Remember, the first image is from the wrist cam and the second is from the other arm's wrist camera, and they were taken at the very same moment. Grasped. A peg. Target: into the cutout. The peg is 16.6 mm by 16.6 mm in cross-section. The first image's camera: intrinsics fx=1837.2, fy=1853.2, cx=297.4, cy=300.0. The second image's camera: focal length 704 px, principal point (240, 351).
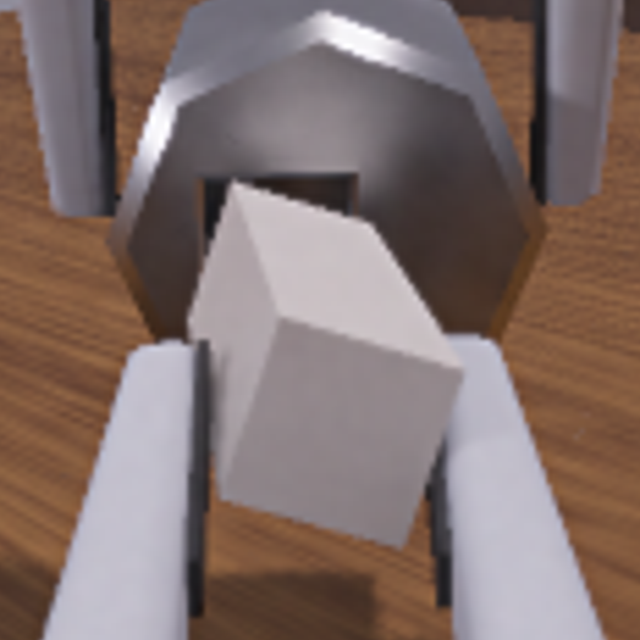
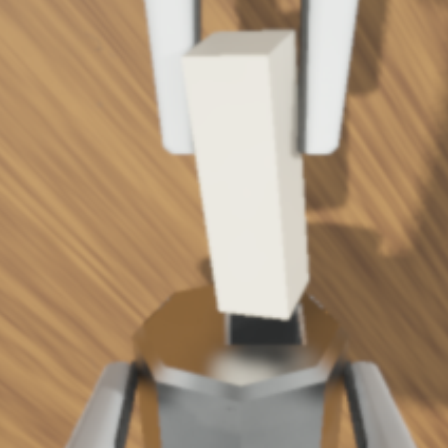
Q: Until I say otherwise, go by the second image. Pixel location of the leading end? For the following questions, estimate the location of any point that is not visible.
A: (264, 295)

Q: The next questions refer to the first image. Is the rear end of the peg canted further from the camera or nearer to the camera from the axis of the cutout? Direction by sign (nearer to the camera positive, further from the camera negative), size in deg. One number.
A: +3

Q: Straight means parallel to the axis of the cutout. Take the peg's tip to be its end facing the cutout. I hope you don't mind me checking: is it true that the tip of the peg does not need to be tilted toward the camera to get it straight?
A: No

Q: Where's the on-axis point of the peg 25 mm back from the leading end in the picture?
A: (302, 332)

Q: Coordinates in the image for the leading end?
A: (279, 272)

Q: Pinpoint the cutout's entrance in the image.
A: (279, 252)

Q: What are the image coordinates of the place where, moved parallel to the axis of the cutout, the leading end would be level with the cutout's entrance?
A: (279, 251)

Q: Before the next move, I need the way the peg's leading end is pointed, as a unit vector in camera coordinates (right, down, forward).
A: [-0.10, -0.26, 0.96]

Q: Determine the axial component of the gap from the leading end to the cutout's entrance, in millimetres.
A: 8

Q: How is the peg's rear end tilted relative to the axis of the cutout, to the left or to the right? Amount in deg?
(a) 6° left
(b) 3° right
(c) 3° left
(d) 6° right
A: d

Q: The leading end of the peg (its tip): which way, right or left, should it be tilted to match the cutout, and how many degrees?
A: Right, 6°

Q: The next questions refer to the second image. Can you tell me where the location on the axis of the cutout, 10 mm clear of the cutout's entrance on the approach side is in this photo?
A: (265, 287)

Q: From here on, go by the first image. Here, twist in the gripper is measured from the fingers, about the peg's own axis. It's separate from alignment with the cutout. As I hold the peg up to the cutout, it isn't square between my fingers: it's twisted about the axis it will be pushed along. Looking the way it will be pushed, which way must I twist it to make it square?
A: Counterclockwise

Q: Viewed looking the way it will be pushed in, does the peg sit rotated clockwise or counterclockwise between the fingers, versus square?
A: clockwise

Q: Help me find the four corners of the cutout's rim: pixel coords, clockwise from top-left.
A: (202, 182), (351, 178), (354, 320), (208, 324)

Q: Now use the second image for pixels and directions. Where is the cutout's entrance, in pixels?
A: (264, 323)

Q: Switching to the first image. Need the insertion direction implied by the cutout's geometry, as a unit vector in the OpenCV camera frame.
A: [0.00, -0.31, 0.95]

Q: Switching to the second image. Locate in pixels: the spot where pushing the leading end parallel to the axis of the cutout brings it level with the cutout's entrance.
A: (264, 323)

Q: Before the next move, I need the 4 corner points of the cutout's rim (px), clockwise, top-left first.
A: (229, 305), (297, 305), (302, 343), (228, 343)

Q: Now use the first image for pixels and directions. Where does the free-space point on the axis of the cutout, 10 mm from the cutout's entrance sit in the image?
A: (278, 278)

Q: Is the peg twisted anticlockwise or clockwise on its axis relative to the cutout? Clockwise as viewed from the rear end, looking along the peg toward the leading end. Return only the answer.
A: Clockwise

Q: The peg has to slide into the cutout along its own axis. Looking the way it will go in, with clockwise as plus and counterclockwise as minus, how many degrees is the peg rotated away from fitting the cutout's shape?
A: +20°
